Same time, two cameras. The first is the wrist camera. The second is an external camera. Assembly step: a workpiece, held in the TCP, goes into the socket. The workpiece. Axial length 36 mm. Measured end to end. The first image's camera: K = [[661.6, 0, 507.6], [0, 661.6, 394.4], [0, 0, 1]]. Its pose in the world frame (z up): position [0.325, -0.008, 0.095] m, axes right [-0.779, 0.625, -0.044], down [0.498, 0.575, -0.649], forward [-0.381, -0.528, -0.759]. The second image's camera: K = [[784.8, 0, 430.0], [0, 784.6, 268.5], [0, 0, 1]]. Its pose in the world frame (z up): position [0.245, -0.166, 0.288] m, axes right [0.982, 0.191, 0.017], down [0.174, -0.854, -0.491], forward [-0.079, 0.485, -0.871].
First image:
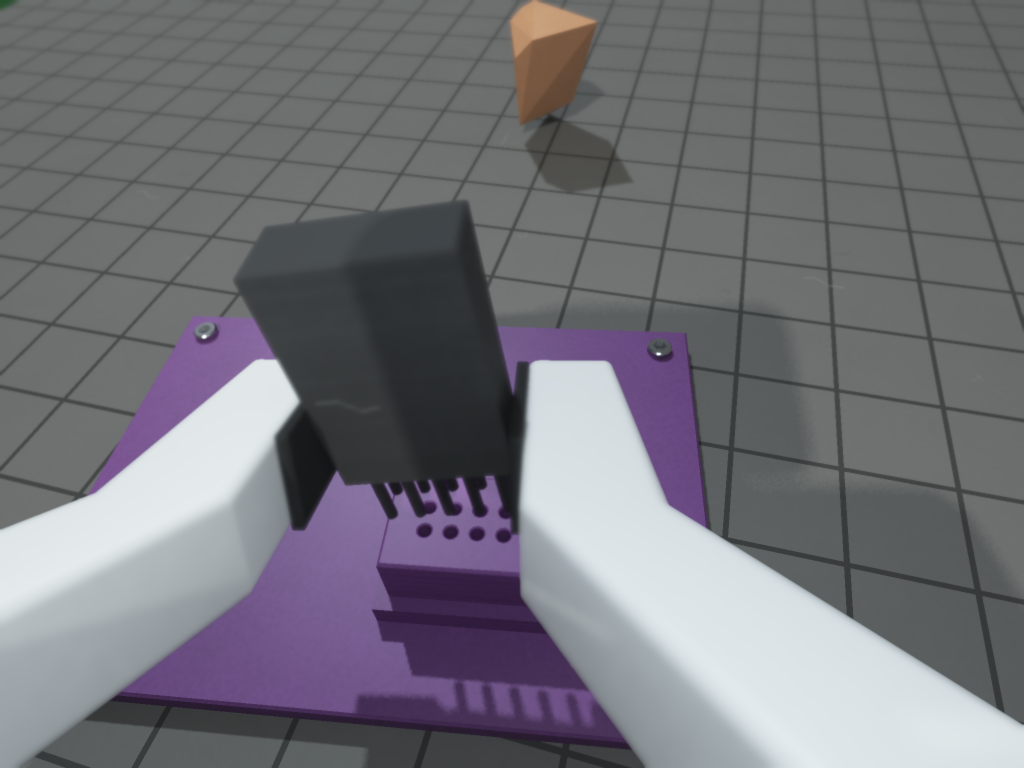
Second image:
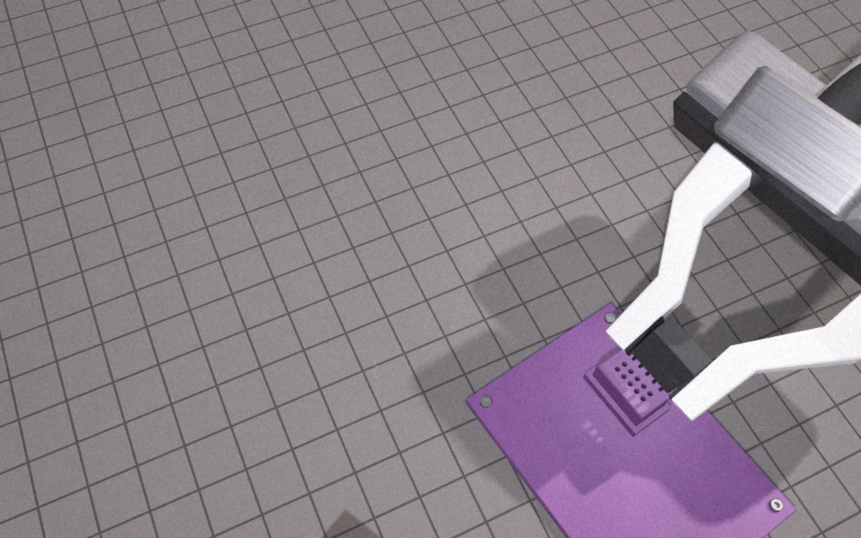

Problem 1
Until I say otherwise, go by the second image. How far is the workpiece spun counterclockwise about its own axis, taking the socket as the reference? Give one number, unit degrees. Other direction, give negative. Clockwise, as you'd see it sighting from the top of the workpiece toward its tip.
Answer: 3
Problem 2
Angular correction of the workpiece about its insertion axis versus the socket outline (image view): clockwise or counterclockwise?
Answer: clockwise
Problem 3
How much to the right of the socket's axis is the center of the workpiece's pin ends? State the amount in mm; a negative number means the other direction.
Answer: 3.5
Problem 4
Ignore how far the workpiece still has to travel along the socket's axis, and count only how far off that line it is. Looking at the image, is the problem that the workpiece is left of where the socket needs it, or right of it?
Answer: It's right of it.
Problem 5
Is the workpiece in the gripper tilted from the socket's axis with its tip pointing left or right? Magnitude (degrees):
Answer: 1° left
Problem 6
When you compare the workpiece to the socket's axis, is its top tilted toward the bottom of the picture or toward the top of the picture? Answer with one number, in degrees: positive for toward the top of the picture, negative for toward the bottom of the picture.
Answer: -9
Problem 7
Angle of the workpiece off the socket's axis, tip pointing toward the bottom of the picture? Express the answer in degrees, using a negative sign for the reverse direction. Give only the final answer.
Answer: -9
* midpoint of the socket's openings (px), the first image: [478, 521]
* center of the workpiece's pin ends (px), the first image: [451, 499]
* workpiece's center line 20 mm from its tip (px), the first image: [405, 376]
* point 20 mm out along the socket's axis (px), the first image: [464, 429]
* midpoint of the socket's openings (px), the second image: [633, 381]
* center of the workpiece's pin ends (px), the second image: [650, 371]
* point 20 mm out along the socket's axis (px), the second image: [647, 359]
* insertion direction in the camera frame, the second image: [-0.02, 0.49, 0.87]
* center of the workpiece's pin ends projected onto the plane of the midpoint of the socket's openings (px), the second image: [643, 381]
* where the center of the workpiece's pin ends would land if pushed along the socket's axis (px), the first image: [460, 539]
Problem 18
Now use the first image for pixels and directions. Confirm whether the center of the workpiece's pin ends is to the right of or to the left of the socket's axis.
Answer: left
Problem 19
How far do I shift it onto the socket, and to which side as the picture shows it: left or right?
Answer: 2.8 mm to the right
